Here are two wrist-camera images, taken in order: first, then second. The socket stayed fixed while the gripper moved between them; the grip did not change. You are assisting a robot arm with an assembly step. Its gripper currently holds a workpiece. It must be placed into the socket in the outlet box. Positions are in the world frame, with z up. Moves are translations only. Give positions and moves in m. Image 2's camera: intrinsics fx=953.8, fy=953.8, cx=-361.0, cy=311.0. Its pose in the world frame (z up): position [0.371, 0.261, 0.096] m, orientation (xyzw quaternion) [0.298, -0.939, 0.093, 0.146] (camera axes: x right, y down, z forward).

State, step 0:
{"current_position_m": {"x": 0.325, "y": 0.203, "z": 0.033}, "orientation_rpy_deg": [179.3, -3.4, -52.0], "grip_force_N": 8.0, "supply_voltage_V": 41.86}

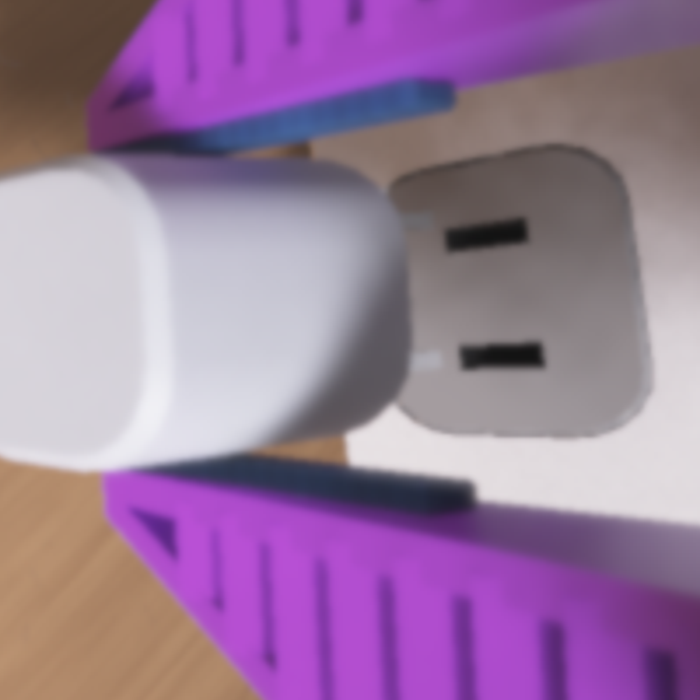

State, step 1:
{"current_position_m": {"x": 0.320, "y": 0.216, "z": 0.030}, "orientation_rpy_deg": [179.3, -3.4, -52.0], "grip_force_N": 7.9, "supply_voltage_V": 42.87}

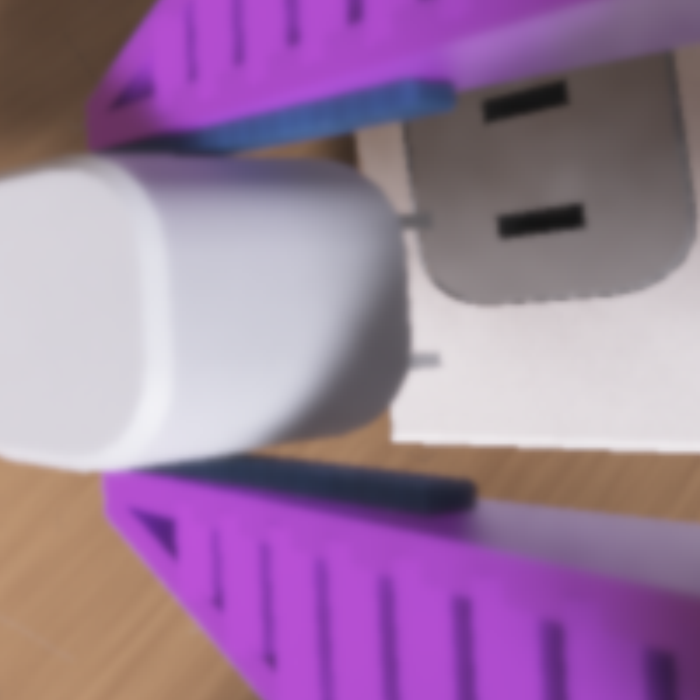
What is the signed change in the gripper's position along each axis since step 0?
{"x": -0.005, "y": 0.013, "z": -0.003}
